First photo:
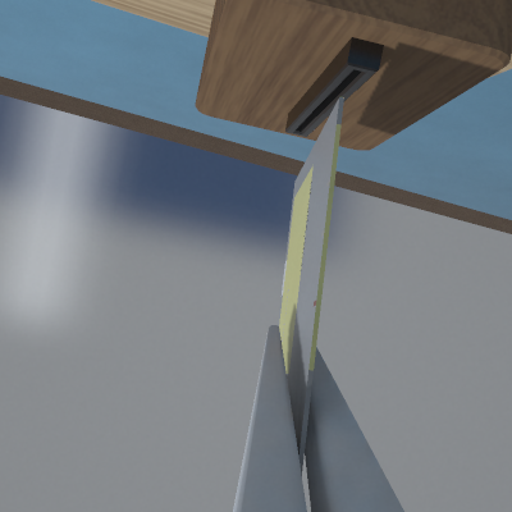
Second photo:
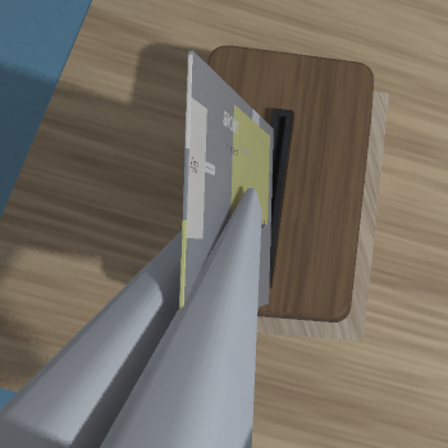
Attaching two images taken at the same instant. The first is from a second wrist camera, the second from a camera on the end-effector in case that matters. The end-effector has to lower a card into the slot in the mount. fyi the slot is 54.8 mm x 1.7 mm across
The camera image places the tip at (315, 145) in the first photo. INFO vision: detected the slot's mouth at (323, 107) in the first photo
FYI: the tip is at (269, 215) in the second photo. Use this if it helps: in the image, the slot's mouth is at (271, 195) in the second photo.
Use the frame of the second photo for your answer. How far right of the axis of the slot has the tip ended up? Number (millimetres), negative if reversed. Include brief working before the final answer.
Tip at (269, 215), slot at (271, 195)
Gap along the axis ≈ 11.6 mm
Pushed straight in, it lands at (274, 221)
Its miss has a component of 3.8 px right
Scale that way ≈ 3.15 px/mm
Offset = 3.8 / 3.15 = 1.2 mm
Answer: 1.2

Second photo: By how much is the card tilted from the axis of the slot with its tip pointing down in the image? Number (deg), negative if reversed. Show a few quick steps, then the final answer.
Tip at (269, 215)
50 mm back along its center line: (231, 204)
If it were straight, that would be at (245, 178)
The difference has a component of 25.4 px down in the image
At about 4.08 px/mm, that's 25.4 / 4.08 = 6.2 mm
Its rear end leans asin(6.2 / 50) = 7° that way, so its tip points up in the image
Answer: -7

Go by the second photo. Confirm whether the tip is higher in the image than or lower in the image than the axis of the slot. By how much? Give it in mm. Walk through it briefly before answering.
Tip at (269, 215), slot at (271, 195)
Gap along the axis ≈ 11.6 mm
Pushed straight in, it lands at (274, 221)
Its miss has a component of 26.2 px down in the image
Scale that way ≈ 3.01 px/mm
Offset = 26.2 / 3.01 = 8.7 mm
Answer: Lower, 8.7 mm

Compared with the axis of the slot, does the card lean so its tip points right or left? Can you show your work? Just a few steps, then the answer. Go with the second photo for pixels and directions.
Tip at (269, 215)
50 mm back along its center line: (231, 204)
If it were straight, that would be at (245, 178)
The difference has a component of 13.1 px left
At about 4.32 px/mm, that's 13.1 / 4.32 = 3.0 mm
Its rear end leans asin(3.0 / 50) = 3° that way, so its tip points right
Answer: Right

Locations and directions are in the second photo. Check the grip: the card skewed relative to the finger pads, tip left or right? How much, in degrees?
Left, 7°

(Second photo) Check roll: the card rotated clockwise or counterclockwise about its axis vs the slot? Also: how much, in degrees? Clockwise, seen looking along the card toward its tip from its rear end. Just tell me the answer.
Counterclockwise, 5°

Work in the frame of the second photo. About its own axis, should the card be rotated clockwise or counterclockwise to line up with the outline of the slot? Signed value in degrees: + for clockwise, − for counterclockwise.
5
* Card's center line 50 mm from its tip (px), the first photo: (289, 365)
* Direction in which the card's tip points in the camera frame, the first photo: [0.13, -0.98, 0.12]
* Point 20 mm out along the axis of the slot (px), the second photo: (263, 181)
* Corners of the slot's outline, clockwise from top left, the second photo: (279, 117), (284, 118), (263, 276), (257, 276)
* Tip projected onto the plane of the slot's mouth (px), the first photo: (325, 95)
